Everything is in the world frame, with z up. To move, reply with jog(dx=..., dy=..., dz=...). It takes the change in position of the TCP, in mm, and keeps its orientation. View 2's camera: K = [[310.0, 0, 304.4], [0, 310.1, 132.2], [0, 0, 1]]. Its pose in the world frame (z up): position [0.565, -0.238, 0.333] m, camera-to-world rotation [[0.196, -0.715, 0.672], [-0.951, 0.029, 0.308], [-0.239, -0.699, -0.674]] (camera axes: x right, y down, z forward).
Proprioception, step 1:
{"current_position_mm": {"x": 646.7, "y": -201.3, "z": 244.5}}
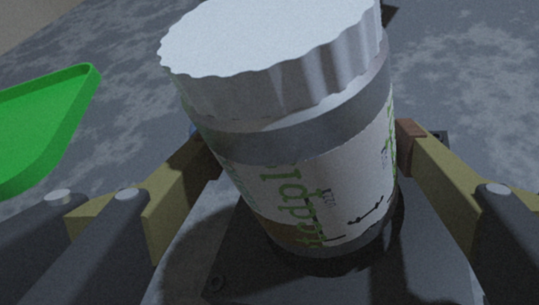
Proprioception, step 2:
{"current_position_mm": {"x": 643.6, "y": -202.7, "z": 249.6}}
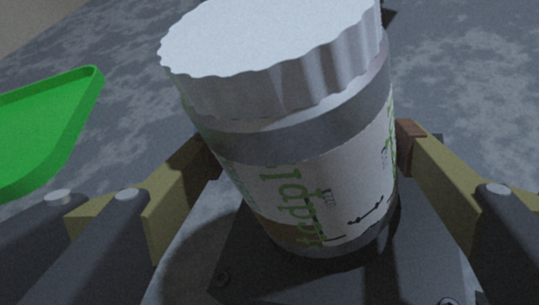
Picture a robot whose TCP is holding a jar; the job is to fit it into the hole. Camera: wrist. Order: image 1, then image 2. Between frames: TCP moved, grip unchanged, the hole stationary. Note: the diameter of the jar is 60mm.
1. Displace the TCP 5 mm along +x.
jog(dx=5.0, dy=0.0, dz=0.0)
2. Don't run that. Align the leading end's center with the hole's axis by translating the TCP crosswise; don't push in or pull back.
jog(dx=-0.3, dy=-0.1, dz=0.0)
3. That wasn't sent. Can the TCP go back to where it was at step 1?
jog(dx=3.1, dy=1.4, dz=-5.1)
